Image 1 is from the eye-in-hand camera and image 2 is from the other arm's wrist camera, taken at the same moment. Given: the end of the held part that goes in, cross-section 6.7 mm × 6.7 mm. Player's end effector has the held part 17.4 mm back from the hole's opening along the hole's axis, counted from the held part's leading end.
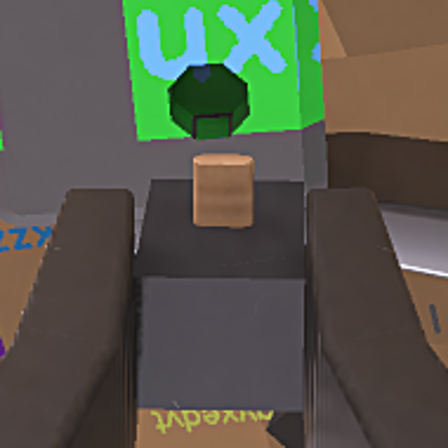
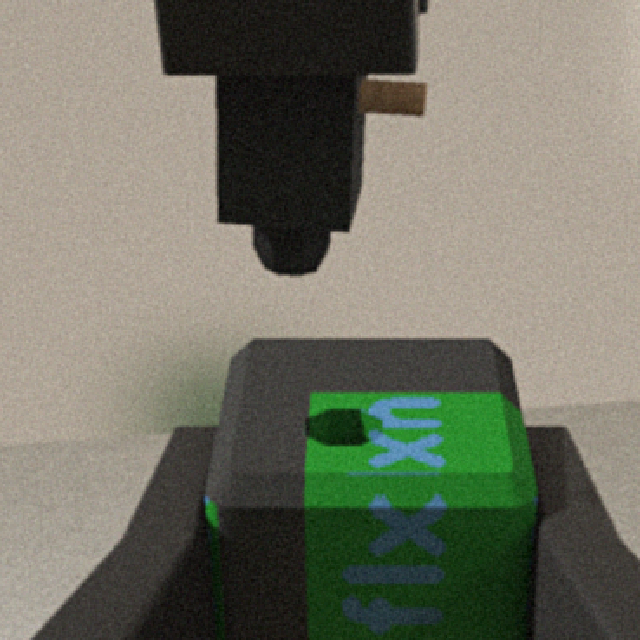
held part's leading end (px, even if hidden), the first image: [230, 216]
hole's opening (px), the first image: [209, 102]
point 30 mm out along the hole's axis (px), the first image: [202, 230]
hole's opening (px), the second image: [343, 427]
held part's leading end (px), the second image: [291, 266]
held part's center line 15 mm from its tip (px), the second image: [294, 97]
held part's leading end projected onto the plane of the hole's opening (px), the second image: [297, 436]
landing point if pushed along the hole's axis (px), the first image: [231, 143]

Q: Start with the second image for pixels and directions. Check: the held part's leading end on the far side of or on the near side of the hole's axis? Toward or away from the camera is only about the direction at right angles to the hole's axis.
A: near side

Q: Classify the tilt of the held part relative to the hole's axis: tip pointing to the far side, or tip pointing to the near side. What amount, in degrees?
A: near side, 1 degree

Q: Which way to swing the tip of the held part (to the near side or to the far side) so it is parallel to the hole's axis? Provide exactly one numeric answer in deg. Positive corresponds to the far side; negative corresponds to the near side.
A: 1

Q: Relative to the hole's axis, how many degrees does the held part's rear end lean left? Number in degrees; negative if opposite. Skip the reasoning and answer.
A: -3

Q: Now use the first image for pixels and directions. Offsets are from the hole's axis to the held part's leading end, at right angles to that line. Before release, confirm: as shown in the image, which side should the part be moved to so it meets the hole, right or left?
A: Left

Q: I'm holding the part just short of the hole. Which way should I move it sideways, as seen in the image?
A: Left.
